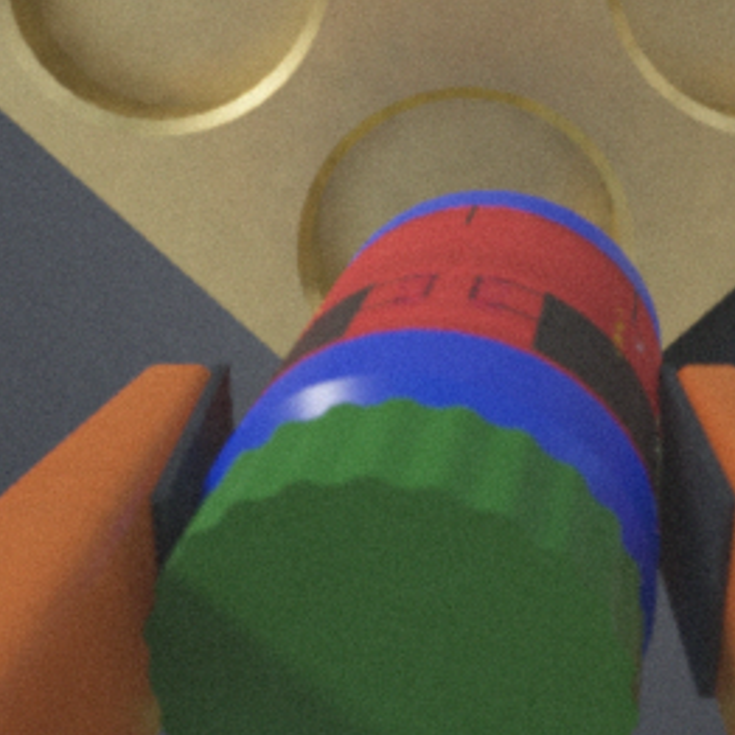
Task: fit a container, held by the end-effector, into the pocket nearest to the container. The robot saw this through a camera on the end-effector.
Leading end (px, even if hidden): [496, 345]
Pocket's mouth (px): [466, 254]
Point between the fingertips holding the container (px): [444, 447]
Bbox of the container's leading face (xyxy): [351, 203, 644, 475]
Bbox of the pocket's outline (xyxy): [310, 102, 621, 397]
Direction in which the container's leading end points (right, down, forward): [0.17, -0.50, 0.85]
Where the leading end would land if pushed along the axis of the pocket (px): [484, 238]

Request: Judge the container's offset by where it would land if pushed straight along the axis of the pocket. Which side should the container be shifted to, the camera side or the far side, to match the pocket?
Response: The far side, 2.3 mm.

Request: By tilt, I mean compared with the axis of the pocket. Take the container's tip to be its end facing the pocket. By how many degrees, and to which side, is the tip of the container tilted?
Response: 9° to the right

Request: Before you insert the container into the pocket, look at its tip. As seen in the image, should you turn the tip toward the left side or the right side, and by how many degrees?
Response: The left side, 9 degrees

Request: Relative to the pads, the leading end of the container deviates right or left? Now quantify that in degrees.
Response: Right, 9 degrees

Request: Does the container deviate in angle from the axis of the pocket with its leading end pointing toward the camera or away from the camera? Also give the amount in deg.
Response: Toward, 2 degrees

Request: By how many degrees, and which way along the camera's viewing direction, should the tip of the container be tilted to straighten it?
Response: 2° away from the camera
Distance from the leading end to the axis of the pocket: 3.7 mm
